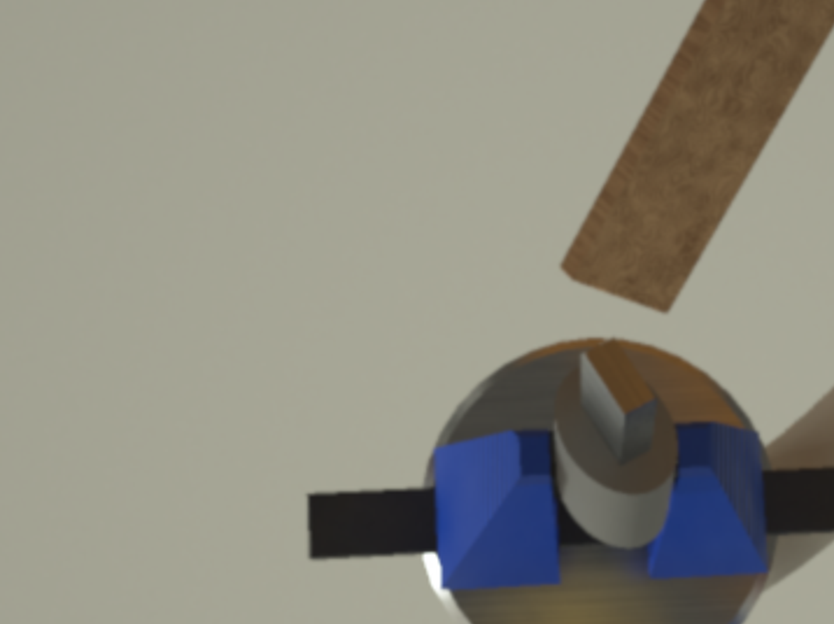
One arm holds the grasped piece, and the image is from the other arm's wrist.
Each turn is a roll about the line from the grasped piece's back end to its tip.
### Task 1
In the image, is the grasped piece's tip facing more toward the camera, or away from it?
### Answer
Toward

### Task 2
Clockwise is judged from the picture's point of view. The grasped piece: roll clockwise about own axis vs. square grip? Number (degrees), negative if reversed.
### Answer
-28

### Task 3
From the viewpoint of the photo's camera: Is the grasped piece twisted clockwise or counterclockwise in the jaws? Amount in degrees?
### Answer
28 degrees counterclockwise
